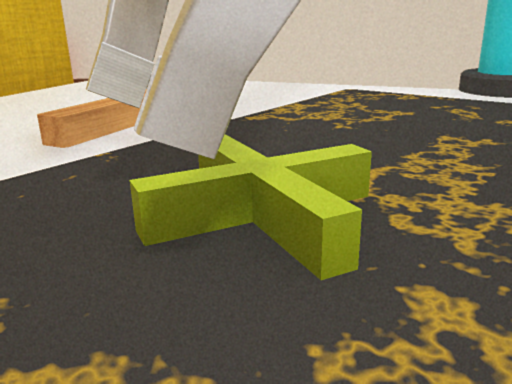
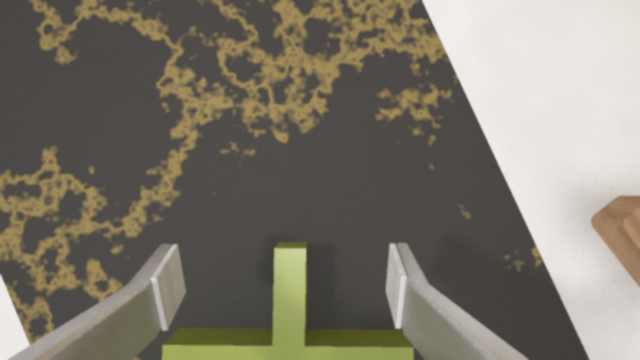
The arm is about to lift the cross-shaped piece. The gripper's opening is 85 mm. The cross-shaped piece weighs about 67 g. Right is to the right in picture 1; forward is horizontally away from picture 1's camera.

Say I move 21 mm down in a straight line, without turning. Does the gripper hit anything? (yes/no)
no
